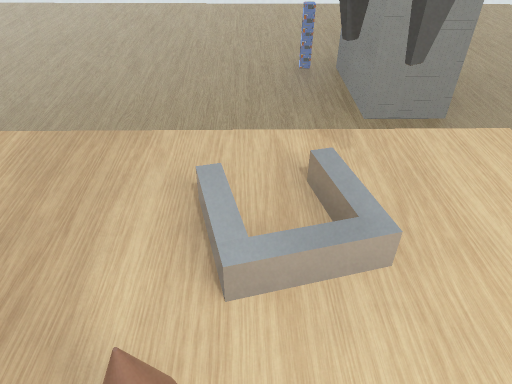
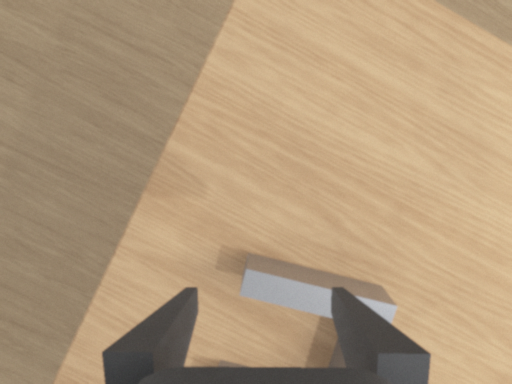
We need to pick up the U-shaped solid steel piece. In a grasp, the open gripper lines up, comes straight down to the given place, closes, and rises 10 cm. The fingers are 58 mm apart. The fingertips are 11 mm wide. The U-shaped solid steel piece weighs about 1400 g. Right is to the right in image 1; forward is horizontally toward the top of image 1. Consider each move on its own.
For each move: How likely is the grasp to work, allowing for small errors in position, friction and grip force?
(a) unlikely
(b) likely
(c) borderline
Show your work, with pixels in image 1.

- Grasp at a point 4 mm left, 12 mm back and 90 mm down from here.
Open fingertips: (335, 149) and (382, 183)
Their height above the table: 22 mm
Way in: clear.
Between the pads: nothing. They close 5 mm to the side of it.
Answer: a

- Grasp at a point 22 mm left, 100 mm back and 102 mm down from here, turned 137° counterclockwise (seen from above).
Open fingertips: (352, 286) and (355, 224)
Their height above the table: 10 mm
Way in: a finger hits the U-shaped solid steel piece at (353, 197).
Answer: a
